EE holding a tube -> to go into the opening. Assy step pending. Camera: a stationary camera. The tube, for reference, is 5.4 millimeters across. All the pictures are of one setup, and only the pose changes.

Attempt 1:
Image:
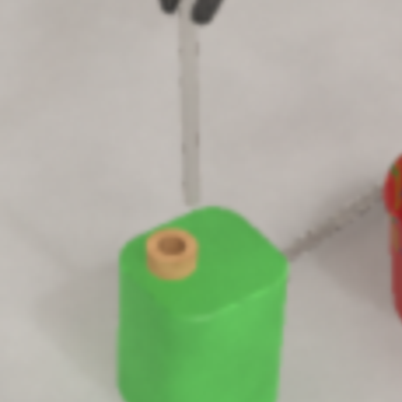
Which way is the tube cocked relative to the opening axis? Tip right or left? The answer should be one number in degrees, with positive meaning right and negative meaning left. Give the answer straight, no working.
3
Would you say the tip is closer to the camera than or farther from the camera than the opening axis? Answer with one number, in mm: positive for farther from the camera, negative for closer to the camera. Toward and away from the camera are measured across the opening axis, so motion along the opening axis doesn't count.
9.7
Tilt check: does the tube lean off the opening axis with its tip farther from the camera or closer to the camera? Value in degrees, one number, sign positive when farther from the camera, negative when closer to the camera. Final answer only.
-1
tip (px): (191, 201)
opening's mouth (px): (171, 245)
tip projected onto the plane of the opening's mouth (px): (190, 224)

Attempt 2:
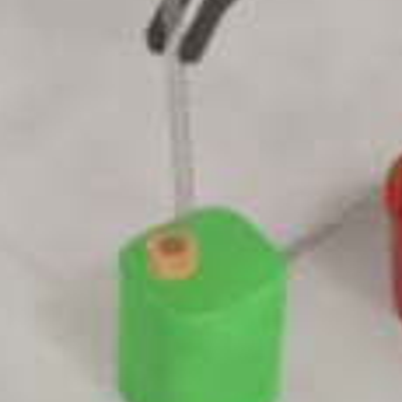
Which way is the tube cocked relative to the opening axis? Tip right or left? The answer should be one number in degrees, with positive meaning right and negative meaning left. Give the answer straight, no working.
4
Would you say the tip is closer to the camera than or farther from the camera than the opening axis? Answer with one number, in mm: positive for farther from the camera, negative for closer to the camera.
1.4
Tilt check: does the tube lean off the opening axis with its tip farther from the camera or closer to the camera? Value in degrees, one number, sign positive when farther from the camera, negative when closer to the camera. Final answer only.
2
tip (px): (186, 231)
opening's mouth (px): (171, 245)
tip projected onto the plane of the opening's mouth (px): (185, 242)

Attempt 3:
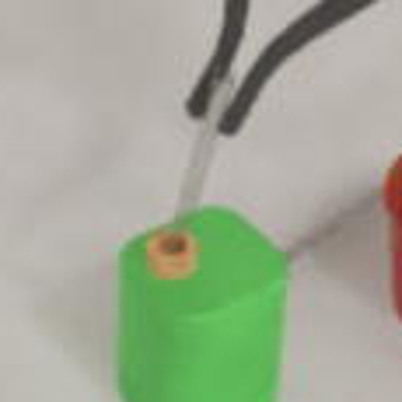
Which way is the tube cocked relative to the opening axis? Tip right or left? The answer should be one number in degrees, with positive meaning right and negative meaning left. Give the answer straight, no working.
-7
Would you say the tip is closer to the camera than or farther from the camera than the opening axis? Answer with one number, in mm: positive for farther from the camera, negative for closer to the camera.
1.5
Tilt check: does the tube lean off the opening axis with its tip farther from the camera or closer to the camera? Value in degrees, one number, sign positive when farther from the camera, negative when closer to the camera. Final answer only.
20
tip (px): (178, 234)
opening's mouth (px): (171, 245)
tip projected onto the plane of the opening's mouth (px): (178, 242)

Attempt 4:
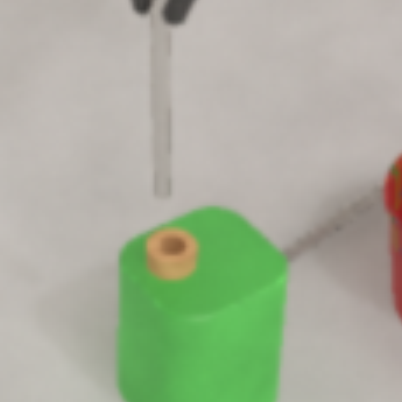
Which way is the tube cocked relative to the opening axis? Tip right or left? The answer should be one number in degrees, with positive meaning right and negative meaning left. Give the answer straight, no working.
2
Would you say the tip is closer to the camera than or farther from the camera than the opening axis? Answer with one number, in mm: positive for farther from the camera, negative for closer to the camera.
1.4
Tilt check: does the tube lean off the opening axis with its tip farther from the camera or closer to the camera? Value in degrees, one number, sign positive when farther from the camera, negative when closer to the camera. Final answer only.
3
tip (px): (162, 193)
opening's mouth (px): (171, 245)
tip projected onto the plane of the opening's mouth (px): (161, 242)

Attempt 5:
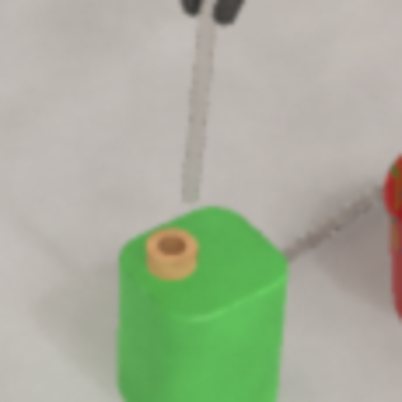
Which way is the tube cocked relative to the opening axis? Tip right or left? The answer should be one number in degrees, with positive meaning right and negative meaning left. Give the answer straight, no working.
-3
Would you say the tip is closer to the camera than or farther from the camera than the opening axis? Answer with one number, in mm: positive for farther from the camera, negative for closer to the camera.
10.2
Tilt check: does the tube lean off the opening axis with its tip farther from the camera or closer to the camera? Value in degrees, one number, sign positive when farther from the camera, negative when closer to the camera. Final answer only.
0
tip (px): (189, 197)
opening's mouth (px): (171, 245)
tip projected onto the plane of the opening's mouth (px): (188, 223)

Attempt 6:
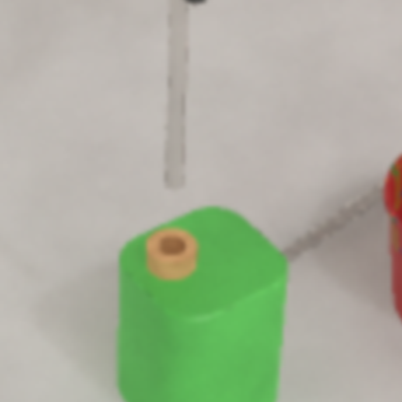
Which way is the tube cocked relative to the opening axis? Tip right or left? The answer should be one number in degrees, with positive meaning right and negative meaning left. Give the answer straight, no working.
0
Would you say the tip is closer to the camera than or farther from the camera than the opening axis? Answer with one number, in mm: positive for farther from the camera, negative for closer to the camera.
0.0
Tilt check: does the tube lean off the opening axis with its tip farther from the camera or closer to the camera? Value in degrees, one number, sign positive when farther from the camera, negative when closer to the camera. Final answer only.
0
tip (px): (173, 184)
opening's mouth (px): (171, 245)
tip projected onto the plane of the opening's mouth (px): (171, 245)

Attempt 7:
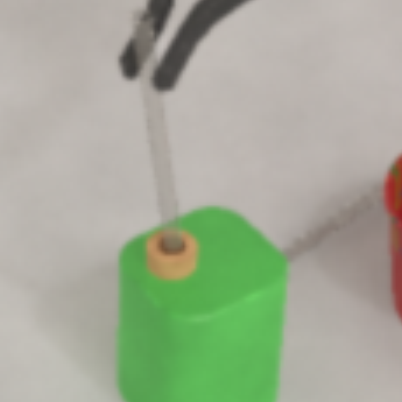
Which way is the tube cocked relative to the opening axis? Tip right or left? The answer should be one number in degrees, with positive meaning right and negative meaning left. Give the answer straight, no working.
7
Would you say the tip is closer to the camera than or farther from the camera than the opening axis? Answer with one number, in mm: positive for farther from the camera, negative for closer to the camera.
-1.7
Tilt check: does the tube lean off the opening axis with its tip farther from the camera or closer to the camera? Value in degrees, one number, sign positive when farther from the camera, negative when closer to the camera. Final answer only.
5
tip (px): (173, 244)
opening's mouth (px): (171, 245)
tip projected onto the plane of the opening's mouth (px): (173, 249)

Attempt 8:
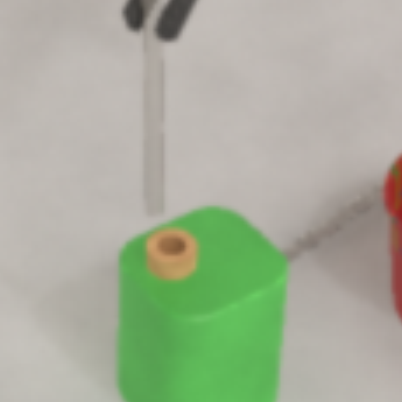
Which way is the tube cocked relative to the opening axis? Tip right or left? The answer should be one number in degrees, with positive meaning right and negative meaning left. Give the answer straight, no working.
1
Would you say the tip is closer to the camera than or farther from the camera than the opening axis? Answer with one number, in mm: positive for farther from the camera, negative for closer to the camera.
-3.4
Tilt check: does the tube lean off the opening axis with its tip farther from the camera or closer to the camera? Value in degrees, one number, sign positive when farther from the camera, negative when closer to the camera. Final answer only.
3
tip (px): (154, 210)
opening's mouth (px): (171, 245)
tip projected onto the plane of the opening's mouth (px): (153, 252)
